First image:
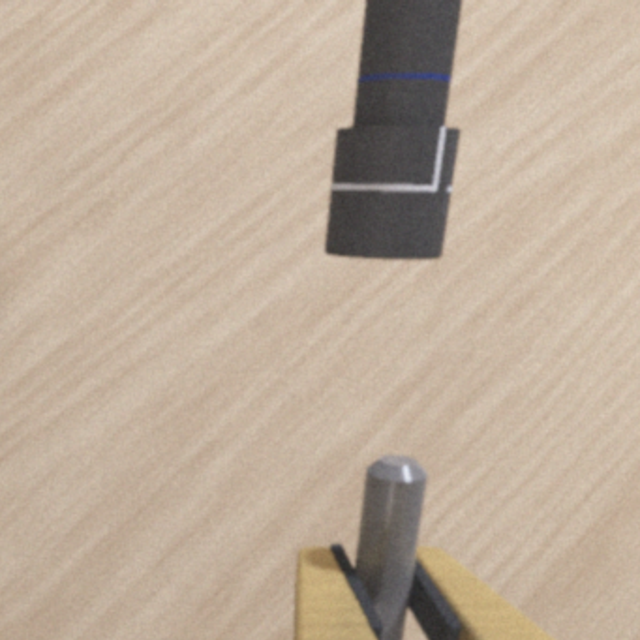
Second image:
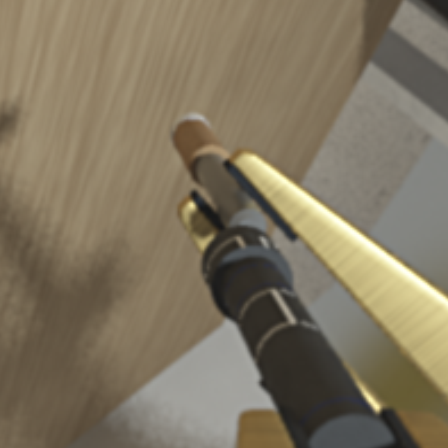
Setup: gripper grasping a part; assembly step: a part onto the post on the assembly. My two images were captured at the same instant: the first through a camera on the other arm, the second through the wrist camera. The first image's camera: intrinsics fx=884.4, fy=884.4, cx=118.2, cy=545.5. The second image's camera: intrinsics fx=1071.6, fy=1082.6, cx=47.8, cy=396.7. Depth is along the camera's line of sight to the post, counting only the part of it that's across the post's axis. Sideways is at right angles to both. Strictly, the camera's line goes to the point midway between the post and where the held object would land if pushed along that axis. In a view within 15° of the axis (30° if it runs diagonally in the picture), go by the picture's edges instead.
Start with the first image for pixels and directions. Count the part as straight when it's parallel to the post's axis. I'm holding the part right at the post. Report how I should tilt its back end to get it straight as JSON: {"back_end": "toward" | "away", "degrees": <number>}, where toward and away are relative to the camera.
{"back_end": "toward", "degrees": 2}
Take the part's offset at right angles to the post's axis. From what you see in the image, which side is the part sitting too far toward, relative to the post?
The left
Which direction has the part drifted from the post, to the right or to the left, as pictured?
It has drifted to the left.
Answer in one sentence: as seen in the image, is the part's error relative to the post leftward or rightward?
Its error is leftward.
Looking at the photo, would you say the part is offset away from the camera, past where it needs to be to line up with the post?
Yes
